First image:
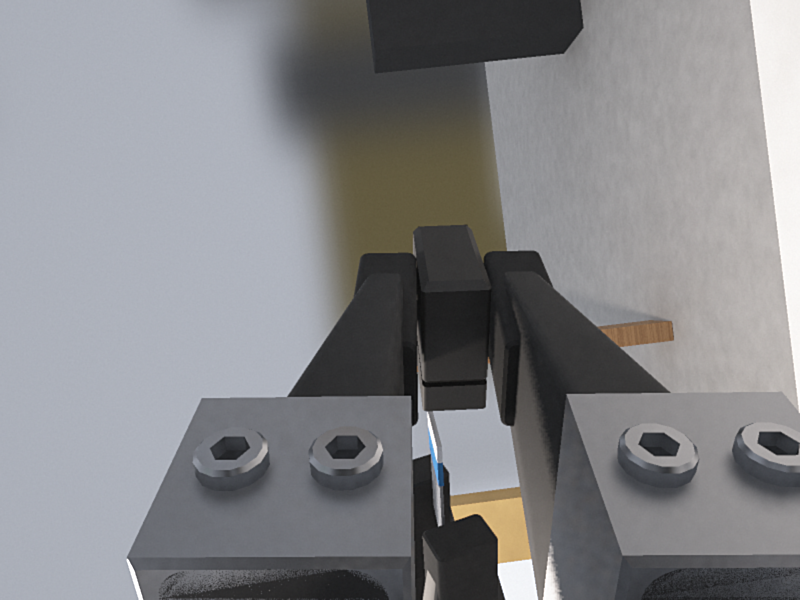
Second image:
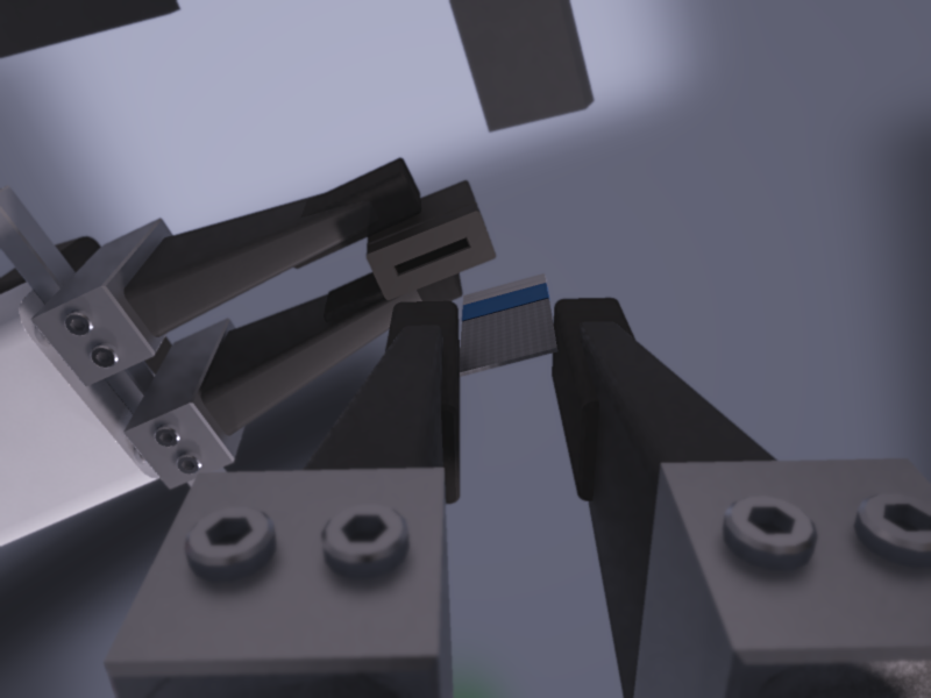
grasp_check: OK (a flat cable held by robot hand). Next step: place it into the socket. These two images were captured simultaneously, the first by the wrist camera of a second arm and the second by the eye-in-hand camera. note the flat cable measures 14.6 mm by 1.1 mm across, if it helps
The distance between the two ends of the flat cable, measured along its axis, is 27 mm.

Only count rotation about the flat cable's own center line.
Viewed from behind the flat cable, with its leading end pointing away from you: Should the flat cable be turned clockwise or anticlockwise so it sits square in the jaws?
Clockwise
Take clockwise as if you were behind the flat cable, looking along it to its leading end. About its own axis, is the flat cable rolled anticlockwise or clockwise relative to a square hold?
Anticlockwise
